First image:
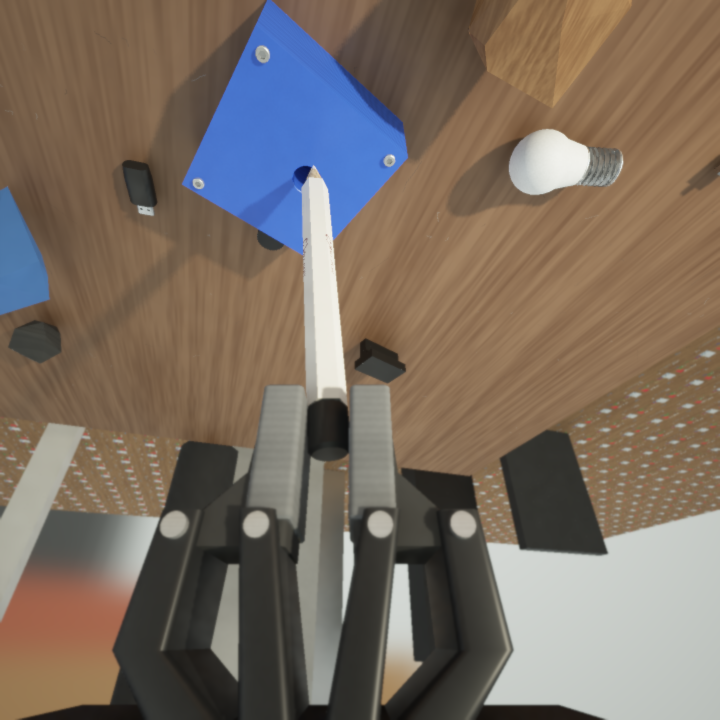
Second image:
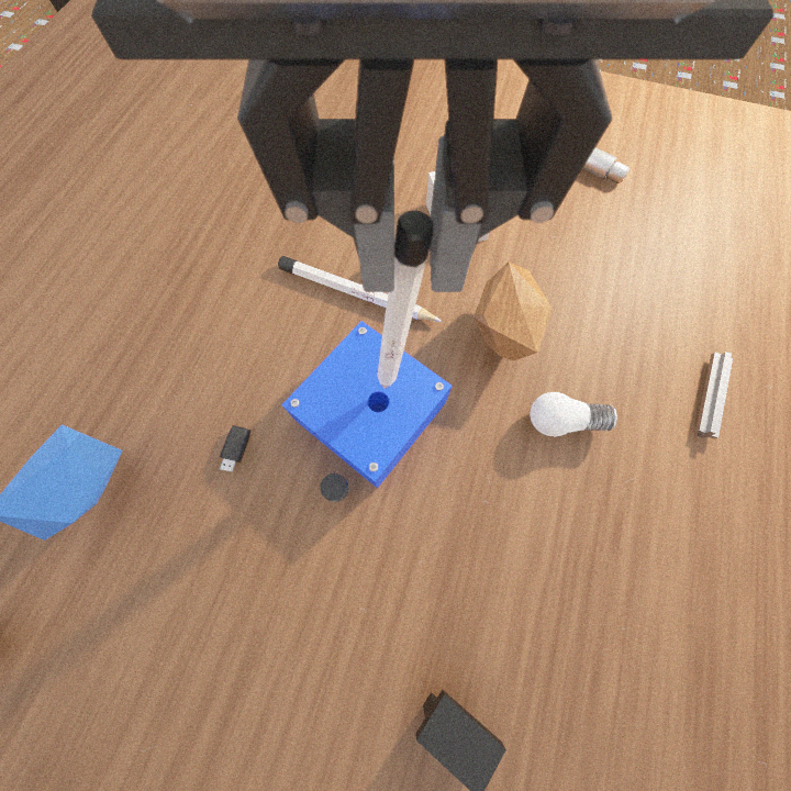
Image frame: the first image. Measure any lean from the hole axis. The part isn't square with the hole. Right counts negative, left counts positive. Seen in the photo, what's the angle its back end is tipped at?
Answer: -5°
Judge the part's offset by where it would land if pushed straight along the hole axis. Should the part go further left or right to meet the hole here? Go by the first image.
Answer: left
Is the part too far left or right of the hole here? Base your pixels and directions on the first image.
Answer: right
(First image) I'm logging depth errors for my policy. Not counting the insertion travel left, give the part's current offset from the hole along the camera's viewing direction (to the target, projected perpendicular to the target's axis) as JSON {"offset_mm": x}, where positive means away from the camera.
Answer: {"offset_mm": -8.1}
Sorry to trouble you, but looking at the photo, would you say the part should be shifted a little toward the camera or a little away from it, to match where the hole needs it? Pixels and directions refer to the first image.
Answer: away
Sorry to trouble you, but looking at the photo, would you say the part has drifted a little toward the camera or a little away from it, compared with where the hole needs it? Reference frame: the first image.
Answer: toward
